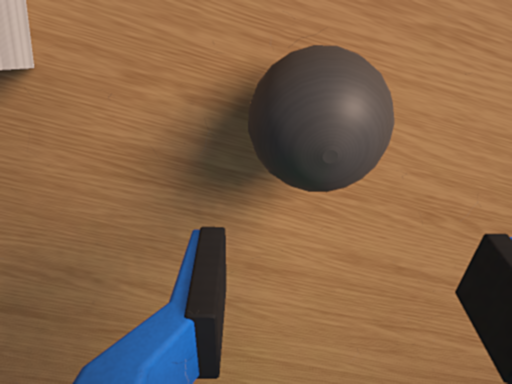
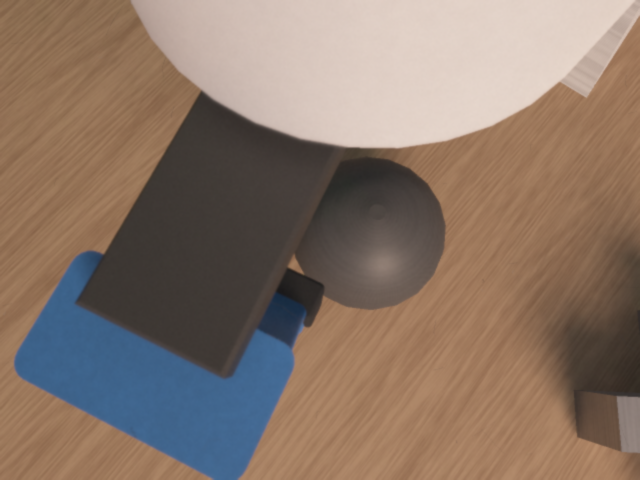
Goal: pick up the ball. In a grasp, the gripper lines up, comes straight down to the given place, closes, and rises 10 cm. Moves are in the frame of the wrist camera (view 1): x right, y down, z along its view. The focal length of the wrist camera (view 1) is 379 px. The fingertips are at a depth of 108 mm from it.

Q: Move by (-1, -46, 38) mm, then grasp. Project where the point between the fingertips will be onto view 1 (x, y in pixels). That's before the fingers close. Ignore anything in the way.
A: (321, 125)

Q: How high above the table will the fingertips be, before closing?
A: 33 mm

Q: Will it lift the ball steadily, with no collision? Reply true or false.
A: true

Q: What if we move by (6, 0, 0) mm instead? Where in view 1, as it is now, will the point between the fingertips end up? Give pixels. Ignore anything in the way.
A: (369, 260)
